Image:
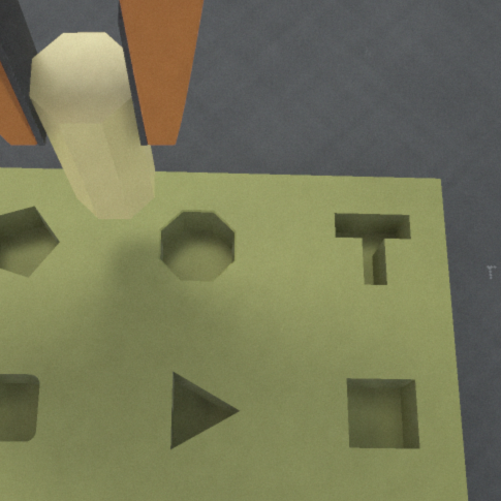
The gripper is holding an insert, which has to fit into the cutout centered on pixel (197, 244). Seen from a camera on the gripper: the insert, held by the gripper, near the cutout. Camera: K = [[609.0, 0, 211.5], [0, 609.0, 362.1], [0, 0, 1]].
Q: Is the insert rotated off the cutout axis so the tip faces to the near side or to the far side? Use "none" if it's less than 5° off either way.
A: none
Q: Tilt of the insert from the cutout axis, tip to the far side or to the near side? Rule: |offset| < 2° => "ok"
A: ok
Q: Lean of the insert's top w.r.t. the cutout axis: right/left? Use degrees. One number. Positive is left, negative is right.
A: 2.1
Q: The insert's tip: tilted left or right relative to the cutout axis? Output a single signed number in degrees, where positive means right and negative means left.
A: 2.1
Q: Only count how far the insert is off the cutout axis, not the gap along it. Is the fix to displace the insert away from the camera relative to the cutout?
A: No
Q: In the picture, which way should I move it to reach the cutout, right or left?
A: right
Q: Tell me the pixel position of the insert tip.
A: x=116, y=183
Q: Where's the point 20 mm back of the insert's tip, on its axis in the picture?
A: x=99, y=132
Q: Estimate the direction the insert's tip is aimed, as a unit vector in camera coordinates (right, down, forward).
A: [0.01, 0.21, 0.98]
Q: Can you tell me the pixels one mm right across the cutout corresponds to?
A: 3.7
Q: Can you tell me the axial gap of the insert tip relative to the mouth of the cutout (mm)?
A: 25.6 mm
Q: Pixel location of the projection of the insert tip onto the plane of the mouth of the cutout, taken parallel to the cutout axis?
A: x=127, y=232
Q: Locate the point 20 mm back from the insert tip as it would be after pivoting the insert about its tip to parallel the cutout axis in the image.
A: x=103, y=130
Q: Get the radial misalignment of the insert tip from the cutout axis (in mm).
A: 19.1 mm
